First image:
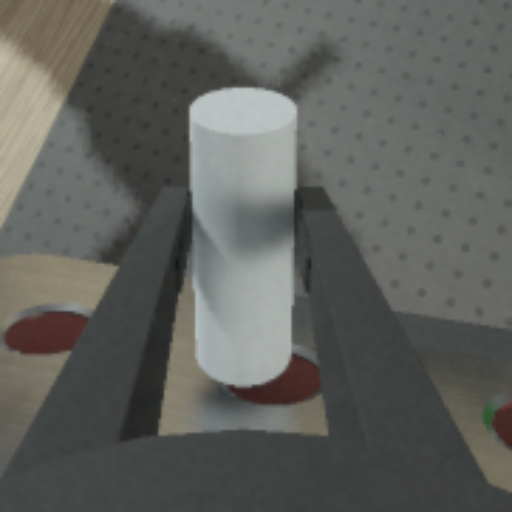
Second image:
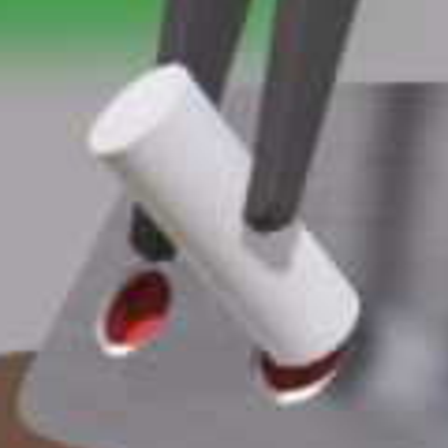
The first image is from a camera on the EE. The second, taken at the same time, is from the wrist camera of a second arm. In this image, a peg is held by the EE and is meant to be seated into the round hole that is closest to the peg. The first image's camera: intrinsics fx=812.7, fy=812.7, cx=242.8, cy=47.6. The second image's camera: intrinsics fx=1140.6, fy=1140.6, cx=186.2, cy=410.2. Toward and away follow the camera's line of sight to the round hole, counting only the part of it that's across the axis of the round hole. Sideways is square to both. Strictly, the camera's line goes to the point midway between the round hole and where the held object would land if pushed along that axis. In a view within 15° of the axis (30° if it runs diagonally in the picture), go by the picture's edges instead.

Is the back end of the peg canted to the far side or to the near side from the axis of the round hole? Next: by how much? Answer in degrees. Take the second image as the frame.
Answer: far side, 8°
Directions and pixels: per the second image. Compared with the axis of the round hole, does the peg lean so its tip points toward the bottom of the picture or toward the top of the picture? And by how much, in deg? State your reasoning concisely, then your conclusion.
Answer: Tip at (312, 325)
50 mm back along its center line: (169, 148)
If it were straight, that would be at (152, 194)
The difference has a component of 47.8 px toward the top of the picture
At about 5.69 px/mm, that's 47.8 / 5.69 = 8.4 mm
Its back end leans asin(8.4 / 50) = 10° that way, so its tip points toward the bottom of the picture
Answer: down, 10°
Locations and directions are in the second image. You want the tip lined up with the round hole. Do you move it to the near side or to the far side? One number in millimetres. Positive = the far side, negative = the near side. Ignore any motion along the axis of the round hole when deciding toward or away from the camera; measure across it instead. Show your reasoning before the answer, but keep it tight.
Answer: The second image: tip at (312, 325), round hole at (300, 344)
The first image: tip at (243, 350), round hole at (273, 371)
Let g be the gap along the axis, d the offset away from the second image's camera, and s the offset downward in the second image
s ≈ -4.5 mm
In the second image it looks 0.5 mm out along the axis: 0.73 g + 0.69 d + 0.01 s = 0.5
In the first image it looks 4.3 mm out along the axis: 0.86 g - 0.3 d + 0.41 s = 4.3
Solving: g = 5.4 mm, d = -4.9 mm
Answer: 4.9
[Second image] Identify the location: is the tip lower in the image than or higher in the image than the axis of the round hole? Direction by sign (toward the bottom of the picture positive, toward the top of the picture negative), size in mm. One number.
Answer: -4.5
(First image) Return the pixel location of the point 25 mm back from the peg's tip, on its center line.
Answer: (243, 256)
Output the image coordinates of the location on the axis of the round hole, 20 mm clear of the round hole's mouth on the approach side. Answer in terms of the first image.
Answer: (273, 287)
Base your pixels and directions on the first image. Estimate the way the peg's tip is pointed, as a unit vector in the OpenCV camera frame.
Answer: [0.00, 0.93, 0.36]
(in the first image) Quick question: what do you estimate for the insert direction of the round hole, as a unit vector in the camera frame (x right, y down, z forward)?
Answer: [0.00, 0.99, 0.15]
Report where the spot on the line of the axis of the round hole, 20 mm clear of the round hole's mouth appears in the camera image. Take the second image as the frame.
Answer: (243, 299)
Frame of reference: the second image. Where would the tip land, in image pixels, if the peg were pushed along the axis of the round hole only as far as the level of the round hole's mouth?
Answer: (327, 337)
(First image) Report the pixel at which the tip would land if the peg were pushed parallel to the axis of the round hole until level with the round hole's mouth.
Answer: (243, 372)
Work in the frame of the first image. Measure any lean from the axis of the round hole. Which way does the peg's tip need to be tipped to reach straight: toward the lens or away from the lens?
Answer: Toward the lens, by 12°.
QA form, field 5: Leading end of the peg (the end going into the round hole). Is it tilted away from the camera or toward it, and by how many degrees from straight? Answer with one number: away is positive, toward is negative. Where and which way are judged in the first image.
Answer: 12°
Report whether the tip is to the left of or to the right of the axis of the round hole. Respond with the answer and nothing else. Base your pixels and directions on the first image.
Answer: left
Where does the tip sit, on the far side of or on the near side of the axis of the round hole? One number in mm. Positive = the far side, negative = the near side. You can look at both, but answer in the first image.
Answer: -0.6
